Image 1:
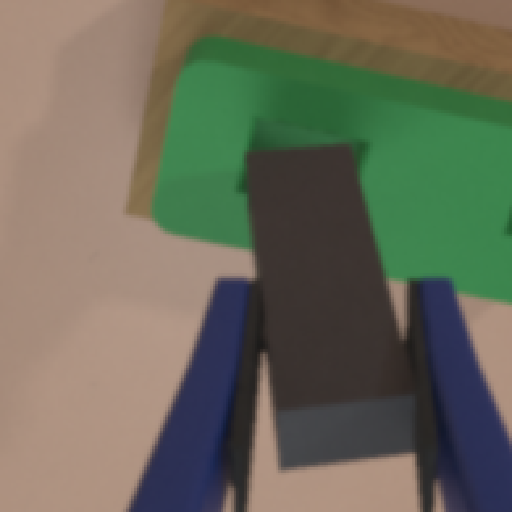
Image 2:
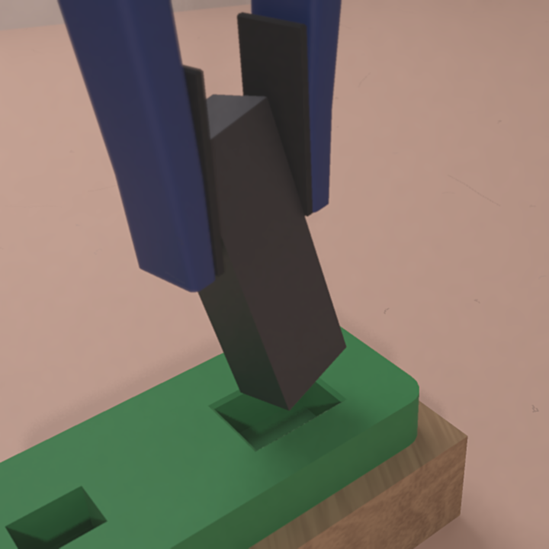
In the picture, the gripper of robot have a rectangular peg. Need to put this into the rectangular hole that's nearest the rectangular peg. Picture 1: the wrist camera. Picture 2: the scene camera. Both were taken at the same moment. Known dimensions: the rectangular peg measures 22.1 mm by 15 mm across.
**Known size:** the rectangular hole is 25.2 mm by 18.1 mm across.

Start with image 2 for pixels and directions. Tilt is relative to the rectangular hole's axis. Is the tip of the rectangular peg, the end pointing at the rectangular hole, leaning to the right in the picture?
Yes
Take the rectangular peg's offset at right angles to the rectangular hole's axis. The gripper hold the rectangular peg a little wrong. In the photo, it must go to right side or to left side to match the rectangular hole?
Left side
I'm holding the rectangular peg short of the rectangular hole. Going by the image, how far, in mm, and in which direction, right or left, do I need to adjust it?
4.4 mm, left
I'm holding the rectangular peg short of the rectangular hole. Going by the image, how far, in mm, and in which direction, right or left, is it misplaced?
4.4 mm, right
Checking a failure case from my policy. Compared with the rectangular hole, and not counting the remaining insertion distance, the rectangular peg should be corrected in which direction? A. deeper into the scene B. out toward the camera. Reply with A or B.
A
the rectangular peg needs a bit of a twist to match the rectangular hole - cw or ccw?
cw
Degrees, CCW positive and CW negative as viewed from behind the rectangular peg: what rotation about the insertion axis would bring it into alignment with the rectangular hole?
-13.7°
